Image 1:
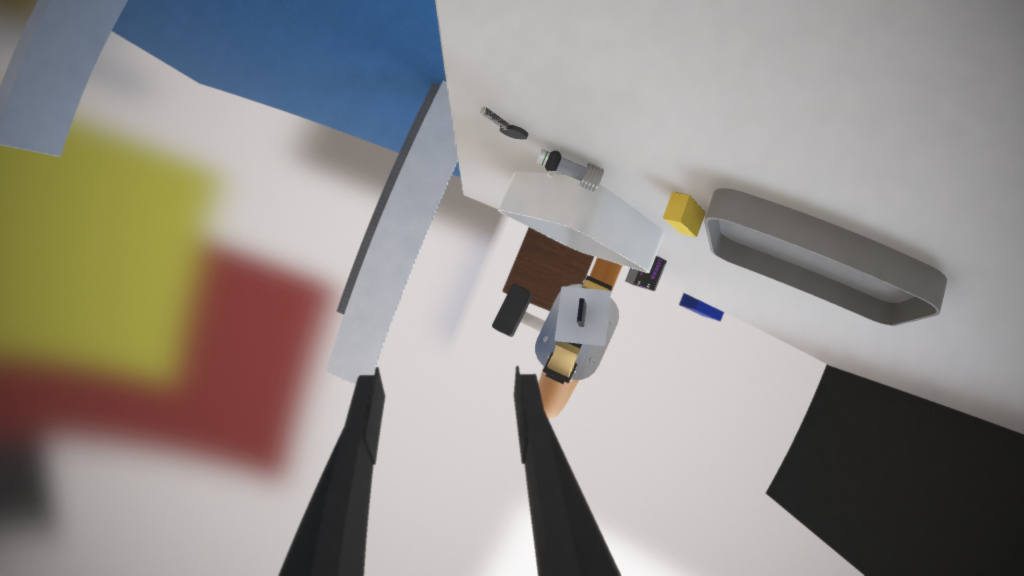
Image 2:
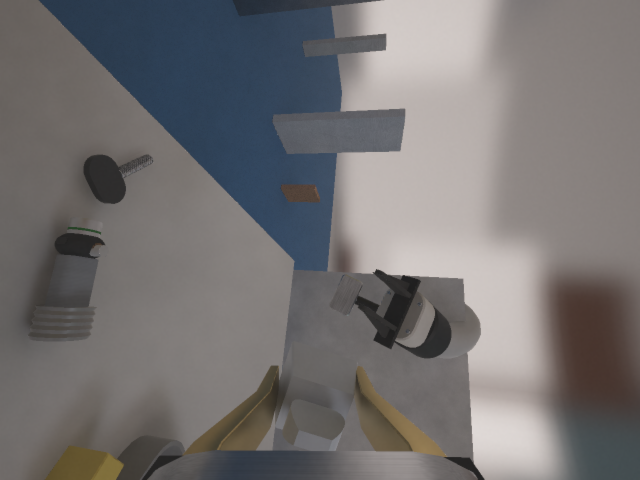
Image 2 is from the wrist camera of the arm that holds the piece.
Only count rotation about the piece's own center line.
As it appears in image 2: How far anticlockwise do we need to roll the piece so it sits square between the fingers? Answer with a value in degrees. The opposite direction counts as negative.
18
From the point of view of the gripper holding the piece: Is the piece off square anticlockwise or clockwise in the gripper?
Clockwise
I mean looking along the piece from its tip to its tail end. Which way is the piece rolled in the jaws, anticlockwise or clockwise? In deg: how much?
Anticlockwise, 18°
